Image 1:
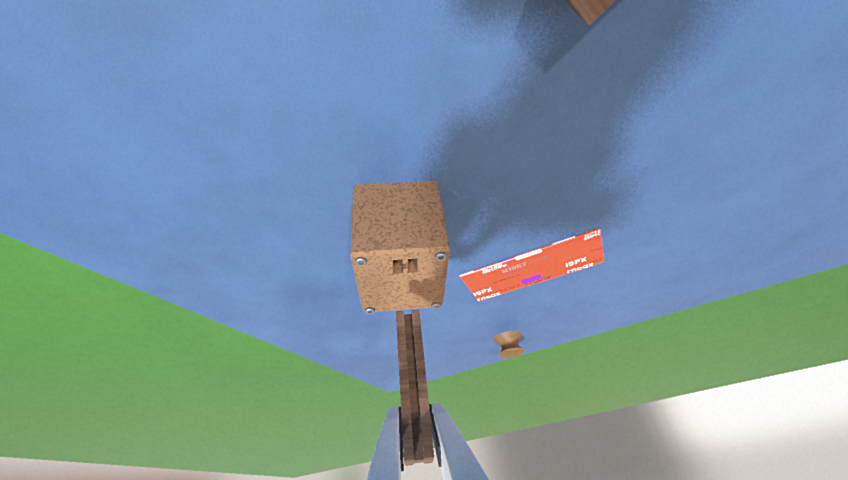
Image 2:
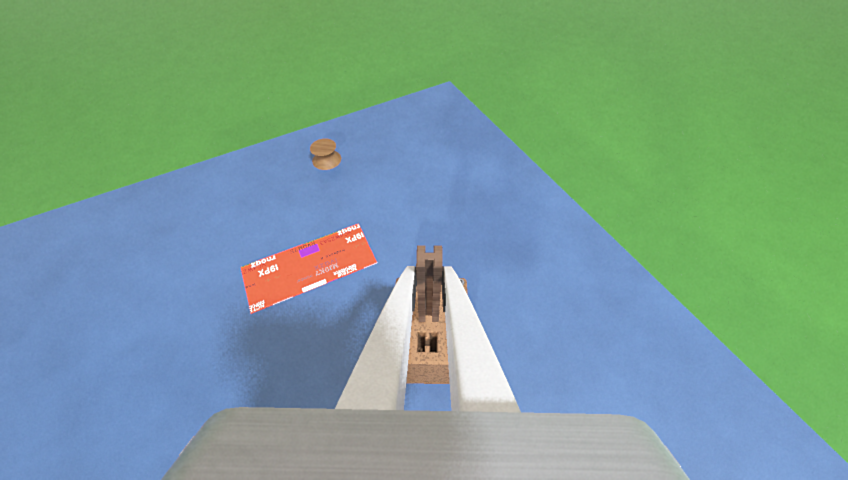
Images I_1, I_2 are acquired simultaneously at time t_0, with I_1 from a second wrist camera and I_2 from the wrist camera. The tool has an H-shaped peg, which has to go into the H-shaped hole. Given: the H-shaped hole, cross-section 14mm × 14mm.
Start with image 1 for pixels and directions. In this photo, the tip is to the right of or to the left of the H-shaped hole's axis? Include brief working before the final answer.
Tip at x=407, y=315, H-shaped hole at x=405, y=267
Gap along the axis ≈ 25.4 mm
Pushed straight in, it lands at x=404, y=277
Its miss has a component of 1.7 px to the left
Scale that way ≈ 1.71 px/mm
Offset = 1.7 / 1.71 = 1.0 mm
Answer: left
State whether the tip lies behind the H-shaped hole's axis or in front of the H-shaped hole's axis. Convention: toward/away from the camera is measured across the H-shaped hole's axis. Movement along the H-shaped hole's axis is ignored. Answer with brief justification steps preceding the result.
Image 1: tip at x=407, y=315, H-shaped hole at x=405, y=267
Image 2: tip at x=428, y=313, H-shaped hole at x=427, y=341
Let g be the gap along the axis, d the offset away from image 1's camera, and s the offset to the right in image 1
s ≈ -1.0 mm
In image 1 it looks 26.7 mm out along the axis: 0.82 g + 0.58 d = 26.7
In image 2 it looks 18.1 mm out along the axis: 0.33 g + 0.94 d - 0.02 s = 18.1
Solving: g = 25.2 mm, d = 10.4 mm
Answer: behind
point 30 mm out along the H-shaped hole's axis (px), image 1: x=409, y=314
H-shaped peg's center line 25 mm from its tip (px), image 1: x=411, y=359
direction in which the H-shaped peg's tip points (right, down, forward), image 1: [-0.10, -0.77, 0.63]
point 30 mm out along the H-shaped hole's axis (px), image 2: x=427, y=325
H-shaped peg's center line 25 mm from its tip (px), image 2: x=428, y=296
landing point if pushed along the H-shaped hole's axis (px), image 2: x=428, y=327
